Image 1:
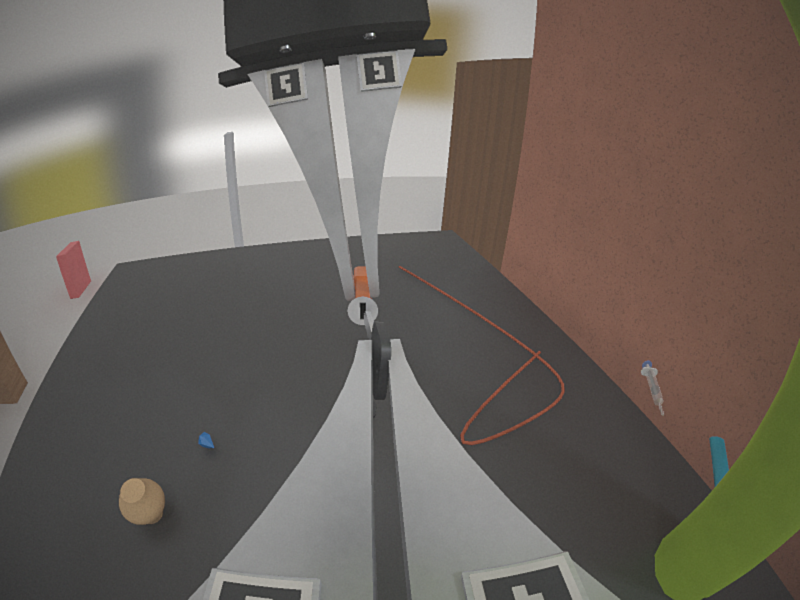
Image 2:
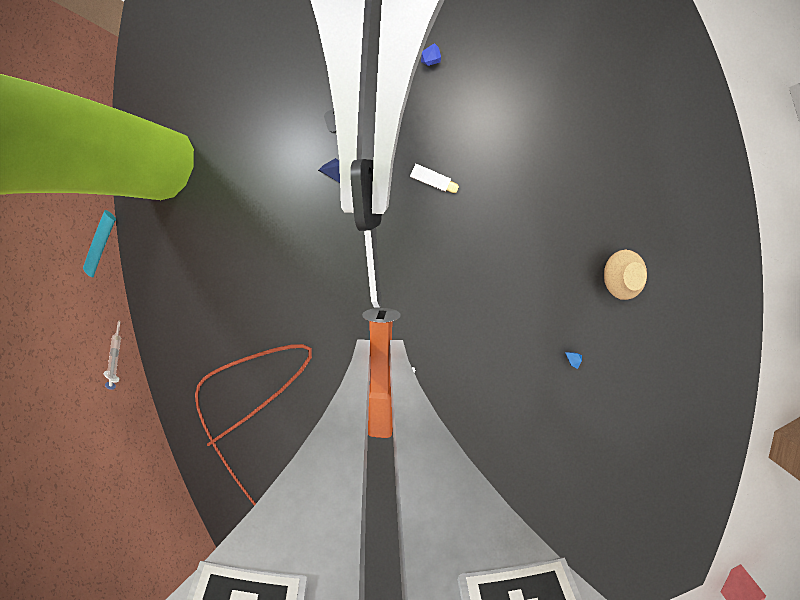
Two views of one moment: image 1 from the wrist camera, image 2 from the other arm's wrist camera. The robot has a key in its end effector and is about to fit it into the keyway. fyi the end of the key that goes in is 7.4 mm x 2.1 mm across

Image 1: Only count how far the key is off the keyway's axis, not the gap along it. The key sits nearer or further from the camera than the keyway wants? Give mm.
Further, 1.7 mm.
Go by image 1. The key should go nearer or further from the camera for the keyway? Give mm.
Nearer, 1.7 mm.
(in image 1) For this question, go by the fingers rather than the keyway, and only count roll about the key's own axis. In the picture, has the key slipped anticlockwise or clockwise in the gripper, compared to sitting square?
clockwise
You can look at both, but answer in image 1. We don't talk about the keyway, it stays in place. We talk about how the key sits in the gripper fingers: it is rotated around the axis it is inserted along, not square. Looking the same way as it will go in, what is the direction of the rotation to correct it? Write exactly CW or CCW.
CCW
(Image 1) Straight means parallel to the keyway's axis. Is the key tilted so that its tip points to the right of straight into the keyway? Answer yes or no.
no
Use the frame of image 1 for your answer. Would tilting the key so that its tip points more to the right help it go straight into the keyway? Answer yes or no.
yes
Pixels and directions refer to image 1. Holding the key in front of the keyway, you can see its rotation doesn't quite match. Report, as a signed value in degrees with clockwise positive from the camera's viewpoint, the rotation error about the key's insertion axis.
+6 degrees
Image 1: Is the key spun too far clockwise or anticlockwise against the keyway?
clockwise
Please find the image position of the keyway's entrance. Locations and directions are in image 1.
[362, 311]
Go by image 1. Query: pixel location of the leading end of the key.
[366, 316]
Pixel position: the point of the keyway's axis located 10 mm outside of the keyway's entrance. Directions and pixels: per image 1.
[362, 319]
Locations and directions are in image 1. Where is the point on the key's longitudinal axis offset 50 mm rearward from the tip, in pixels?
[383, 377]
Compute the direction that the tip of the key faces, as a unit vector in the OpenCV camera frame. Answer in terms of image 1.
[-0.19, -0.34, 0.92]
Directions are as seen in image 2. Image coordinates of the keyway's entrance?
[381, 314]
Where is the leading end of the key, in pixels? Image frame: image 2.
[377, 306]
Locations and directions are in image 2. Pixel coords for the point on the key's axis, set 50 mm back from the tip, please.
[364, 160]
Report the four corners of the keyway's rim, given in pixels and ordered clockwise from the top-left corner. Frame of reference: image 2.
[379, 310], [386, 310], [383, 319], [375, 319]
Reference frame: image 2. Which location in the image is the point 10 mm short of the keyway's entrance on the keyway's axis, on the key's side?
[381, 287]
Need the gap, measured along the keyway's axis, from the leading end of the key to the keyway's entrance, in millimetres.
2.5 mm
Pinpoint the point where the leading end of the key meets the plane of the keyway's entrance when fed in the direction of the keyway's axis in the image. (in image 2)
[377, 312]
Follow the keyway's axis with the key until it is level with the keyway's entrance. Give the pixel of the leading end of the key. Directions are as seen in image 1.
[366, 314]
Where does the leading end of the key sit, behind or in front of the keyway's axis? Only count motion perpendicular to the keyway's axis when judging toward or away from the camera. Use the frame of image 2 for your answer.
Behind
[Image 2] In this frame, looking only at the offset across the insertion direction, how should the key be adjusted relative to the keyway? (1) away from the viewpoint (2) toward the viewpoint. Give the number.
2
